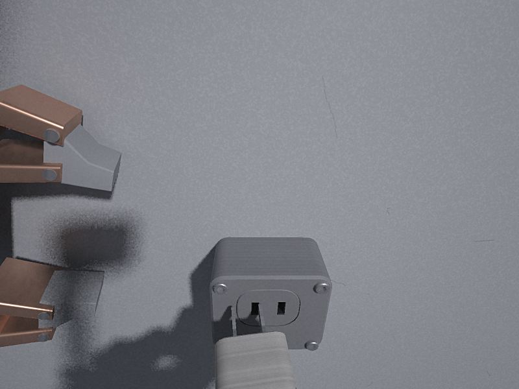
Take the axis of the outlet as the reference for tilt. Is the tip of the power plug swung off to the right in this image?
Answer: No.
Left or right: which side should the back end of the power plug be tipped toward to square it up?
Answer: Left
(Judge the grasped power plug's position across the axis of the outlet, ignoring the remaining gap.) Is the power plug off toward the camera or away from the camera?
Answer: toward the camera
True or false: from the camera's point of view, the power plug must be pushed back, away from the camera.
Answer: True
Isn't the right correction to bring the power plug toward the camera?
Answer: No
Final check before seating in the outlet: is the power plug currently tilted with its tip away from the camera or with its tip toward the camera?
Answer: It is tilted with its tip 11° toward the camera.
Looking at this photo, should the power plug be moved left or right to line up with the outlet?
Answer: It should be moved right.
